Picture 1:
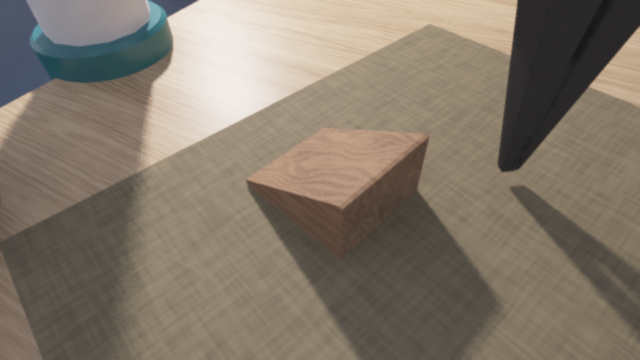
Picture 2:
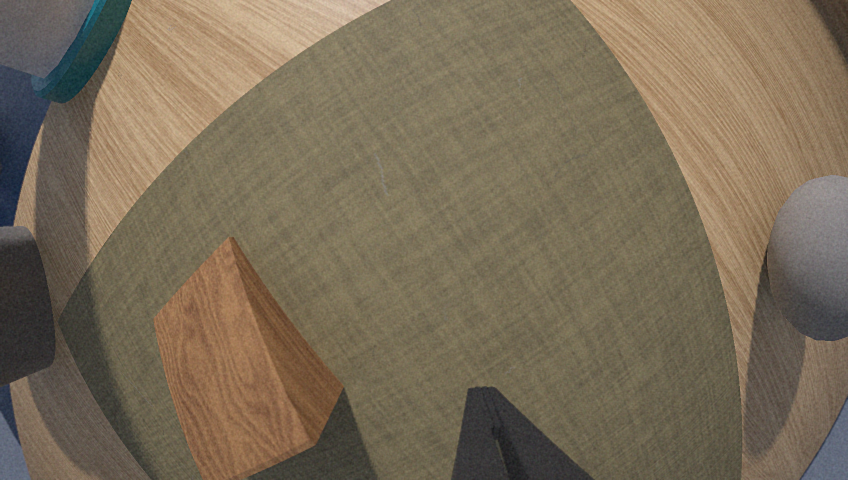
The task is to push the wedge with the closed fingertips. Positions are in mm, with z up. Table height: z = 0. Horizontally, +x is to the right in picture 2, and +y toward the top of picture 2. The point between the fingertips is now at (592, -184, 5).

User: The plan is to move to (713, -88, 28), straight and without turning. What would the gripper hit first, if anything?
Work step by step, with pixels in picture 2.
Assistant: Path of the gripper's tip: (480, 392) to (779, 119)
Height above the table: 5 mm to 28 mm
Nothing is in the way.
Answer: Nothing
